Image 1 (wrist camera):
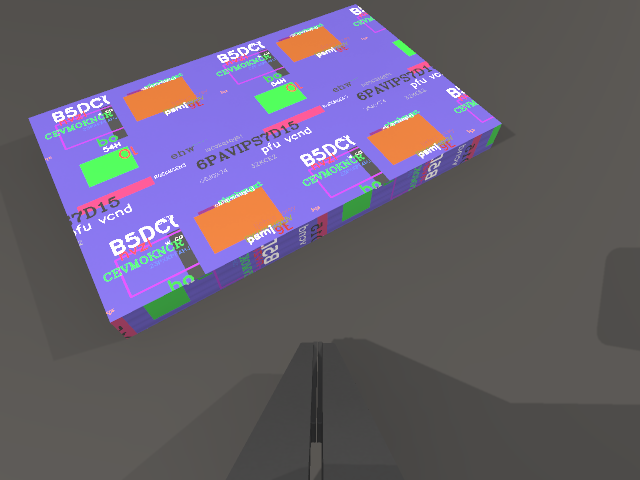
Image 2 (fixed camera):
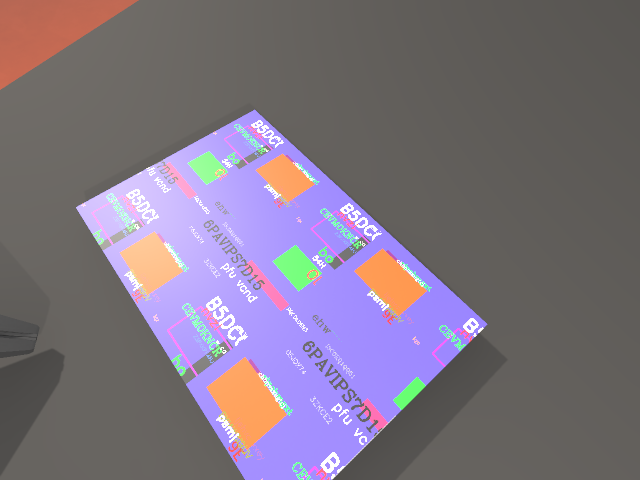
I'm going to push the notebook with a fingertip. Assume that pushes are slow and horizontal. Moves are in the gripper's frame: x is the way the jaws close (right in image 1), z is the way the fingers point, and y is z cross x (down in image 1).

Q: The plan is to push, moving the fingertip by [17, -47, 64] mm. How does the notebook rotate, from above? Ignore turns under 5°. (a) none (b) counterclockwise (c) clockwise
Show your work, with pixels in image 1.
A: The push goes from [317, 349] to [364, 146].
In image 1, it goes mostly up.
The center of mass is at [267, 133]. Projected to the push's height, it's at [266, 129].
The push's line passes right of the center of mass.
Pushing up, right of the center of mass, turns it counterclockwise.
Answer: b
